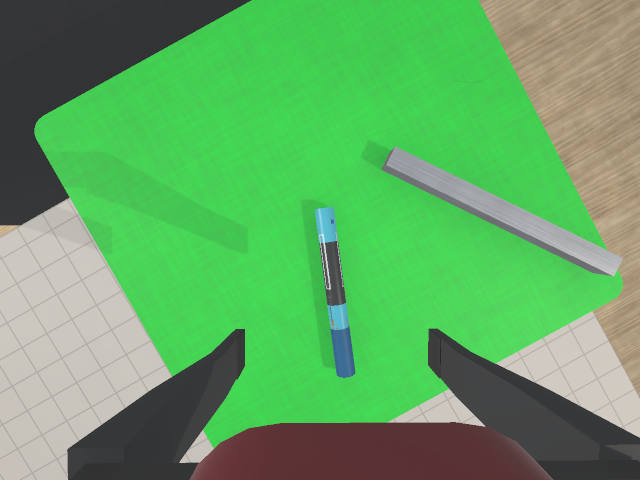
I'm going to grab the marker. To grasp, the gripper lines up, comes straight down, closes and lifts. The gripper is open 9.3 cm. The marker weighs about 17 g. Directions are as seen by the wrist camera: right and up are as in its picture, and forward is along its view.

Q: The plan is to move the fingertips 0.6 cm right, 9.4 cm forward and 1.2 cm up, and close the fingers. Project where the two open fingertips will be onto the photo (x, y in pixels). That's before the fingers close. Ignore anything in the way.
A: (280, 291) and (394, 291)

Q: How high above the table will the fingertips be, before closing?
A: 1.4 cm

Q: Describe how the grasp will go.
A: It slips out of the fingers as they lift.
